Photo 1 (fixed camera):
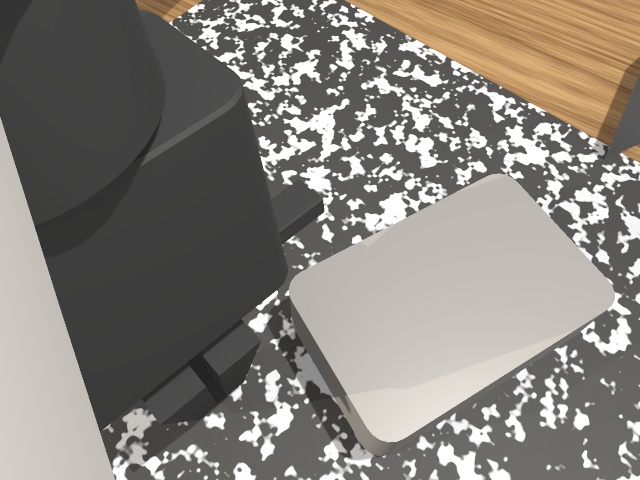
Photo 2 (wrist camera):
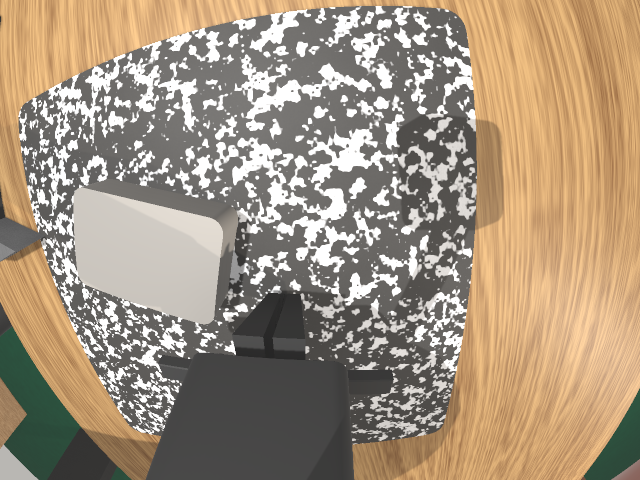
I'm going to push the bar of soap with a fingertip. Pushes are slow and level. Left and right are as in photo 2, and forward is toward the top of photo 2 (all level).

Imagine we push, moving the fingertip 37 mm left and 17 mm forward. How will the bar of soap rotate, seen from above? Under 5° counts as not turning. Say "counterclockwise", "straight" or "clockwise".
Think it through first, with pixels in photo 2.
The push goes from [284, 300] to [212, 268].
In photo 2, it goes mostly left.
The center of mass is at [149, 247]. Projected to the push's height, it's at [156, 241].
The push's line passes through the center of mass.
Pushing left, through the center of mass, slides it with almost no turn.
Answer: straight

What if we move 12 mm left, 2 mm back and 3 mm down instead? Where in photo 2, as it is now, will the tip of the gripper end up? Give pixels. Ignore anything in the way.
[263, 299]

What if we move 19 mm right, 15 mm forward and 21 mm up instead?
[321, 294]
